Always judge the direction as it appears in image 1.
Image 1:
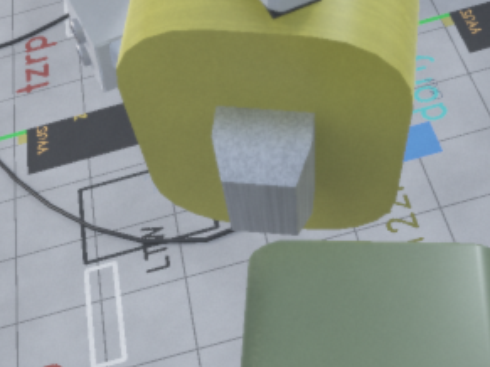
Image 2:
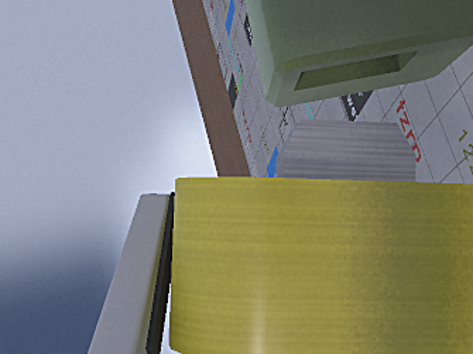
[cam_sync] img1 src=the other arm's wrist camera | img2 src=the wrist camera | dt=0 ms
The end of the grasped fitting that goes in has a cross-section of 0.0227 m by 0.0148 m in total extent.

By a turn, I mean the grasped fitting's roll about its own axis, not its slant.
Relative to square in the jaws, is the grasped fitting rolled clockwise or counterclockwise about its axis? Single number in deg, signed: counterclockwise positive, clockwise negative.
+6
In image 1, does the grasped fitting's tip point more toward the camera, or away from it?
toward
